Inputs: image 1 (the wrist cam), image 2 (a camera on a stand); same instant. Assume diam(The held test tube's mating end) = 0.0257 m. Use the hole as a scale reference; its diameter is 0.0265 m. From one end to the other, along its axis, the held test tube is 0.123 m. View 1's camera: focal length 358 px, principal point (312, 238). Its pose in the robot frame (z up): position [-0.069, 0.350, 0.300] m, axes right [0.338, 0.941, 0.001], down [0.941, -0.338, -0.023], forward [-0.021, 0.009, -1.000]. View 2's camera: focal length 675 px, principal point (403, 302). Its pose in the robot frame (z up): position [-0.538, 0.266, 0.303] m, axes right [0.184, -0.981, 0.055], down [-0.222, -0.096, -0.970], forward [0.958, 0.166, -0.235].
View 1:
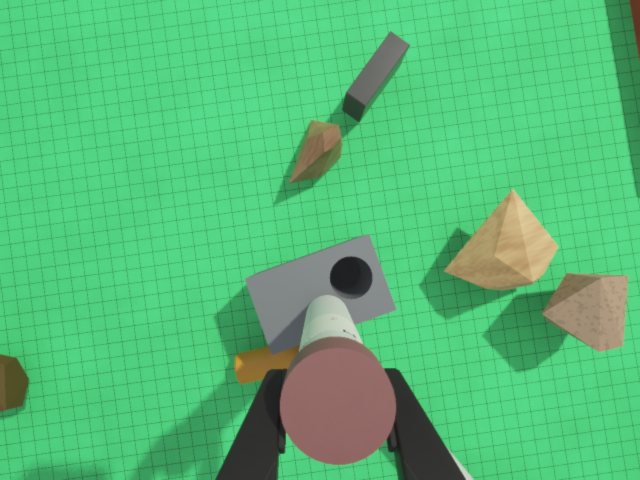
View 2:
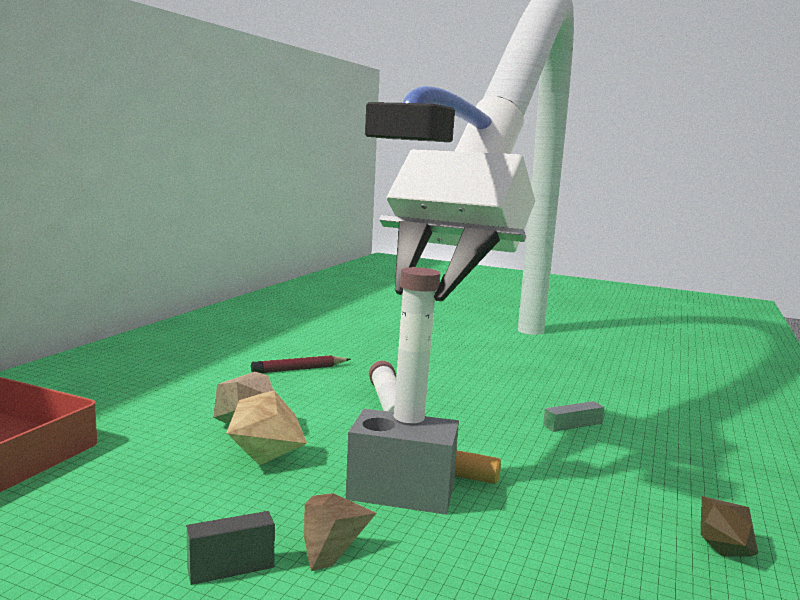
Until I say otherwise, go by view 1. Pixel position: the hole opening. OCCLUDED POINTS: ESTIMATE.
(351, 277)
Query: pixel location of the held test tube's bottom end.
(327, 316)
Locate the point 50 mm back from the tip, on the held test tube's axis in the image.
(329, 336)
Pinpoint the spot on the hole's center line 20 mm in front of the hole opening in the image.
(355, 280)
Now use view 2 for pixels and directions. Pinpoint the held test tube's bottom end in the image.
(409, 417)
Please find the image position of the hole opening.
(378, 424)
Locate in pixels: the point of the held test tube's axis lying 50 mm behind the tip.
(413, 360)
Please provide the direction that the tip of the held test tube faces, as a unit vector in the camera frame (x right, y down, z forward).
[-0.07, 0.97, 0.24]
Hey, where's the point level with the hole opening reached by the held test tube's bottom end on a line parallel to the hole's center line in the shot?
(409, 419)
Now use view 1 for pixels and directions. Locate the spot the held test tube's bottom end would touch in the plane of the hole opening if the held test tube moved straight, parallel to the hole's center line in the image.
(327, 315)
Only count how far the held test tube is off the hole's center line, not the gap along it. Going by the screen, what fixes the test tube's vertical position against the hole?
Bring it higher
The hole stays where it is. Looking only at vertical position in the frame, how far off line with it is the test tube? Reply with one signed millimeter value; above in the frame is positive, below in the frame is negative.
-23.1 mm
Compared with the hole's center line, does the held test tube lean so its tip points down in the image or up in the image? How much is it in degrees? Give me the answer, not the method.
0°
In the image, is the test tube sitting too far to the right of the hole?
No
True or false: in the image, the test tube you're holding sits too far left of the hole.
True
